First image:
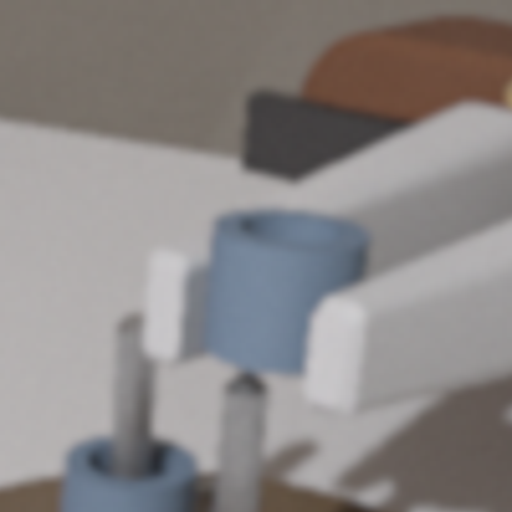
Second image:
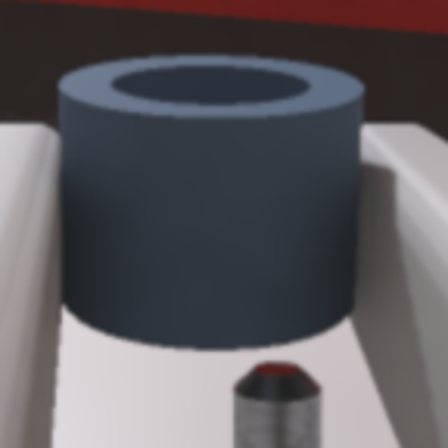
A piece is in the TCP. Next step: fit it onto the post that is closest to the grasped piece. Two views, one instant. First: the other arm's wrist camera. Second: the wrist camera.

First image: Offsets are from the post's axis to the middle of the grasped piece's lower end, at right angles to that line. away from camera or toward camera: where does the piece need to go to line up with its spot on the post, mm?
away from camera, 3.0 mm
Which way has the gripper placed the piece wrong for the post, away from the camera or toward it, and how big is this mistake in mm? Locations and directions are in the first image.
Toward the camera, 3.0 mm.
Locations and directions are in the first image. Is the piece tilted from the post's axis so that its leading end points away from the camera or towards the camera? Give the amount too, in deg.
towards, 4°
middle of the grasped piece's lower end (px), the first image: (278, 351)
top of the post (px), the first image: (247, 376)
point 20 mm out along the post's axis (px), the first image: (261, 219)
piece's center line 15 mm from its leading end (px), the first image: (291, 229)
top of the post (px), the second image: (277, 367)
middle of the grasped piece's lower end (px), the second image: (207, 300)
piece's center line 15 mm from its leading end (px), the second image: (210, 84)
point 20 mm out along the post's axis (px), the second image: (275, 77)
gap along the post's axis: 4.7 mm
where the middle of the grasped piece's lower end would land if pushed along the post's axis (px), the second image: (207, 367)
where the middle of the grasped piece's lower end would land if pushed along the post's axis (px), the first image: (274, 387)
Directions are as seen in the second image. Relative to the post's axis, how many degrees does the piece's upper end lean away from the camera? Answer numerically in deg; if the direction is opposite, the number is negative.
-3
